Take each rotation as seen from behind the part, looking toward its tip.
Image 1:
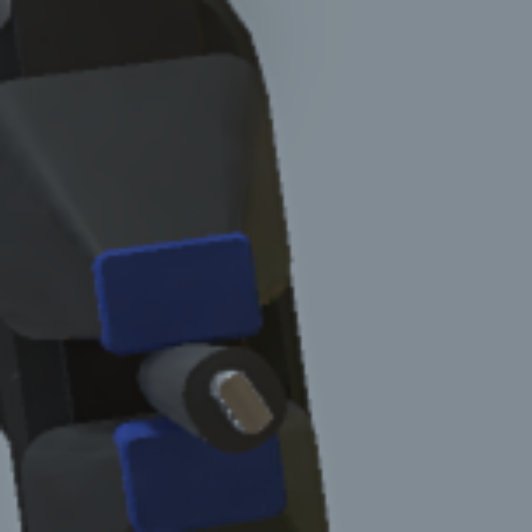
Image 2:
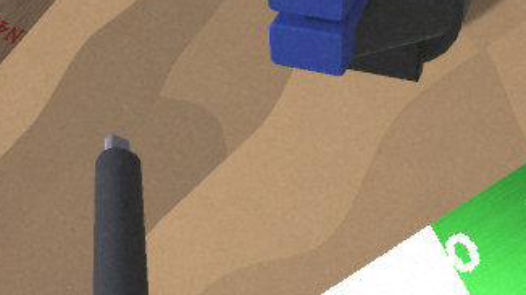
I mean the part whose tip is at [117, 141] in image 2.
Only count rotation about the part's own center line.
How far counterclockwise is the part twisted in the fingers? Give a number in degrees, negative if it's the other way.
-26
